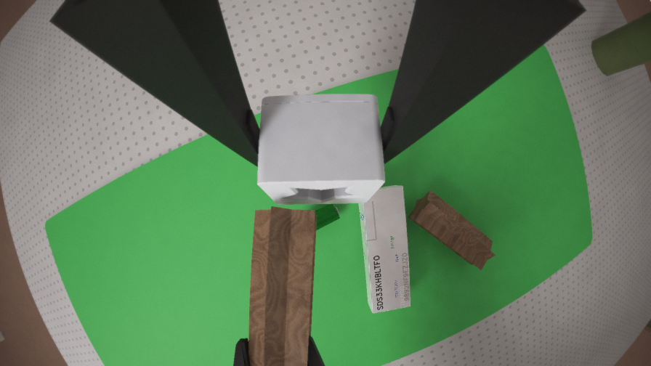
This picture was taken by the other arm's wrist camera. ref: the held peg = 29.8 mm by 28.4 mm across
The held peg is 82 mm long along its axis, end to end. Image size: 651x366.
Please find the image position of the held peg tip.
(288, 211)

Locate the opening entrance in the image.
(321, 195)

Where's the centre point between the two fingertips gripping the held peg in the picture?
(273, 339)

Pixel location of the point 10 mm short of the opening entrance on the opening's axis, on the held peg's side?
(321, 218)

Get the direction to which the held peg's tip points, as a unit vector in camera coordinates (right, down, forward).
[0.05, -0.98, 0.21]

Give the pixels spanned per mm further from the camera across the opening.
0.5

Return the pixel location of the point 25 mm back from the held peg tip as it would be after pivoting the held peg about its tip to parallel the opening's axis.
(288, 266)

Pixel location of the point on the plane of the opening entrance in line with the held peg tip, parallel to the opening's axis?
(288, 199)

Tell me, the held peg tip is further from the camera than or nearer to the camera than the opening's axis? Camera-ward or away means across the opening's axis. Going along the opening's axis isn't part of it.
Further

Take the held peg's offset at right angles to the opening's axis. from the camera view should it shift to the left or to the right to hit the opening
to the right

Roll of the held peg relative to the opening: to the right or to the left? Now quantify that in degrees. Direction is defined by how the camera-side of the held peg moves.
17° right

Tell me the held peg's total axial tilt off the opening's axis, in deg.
4
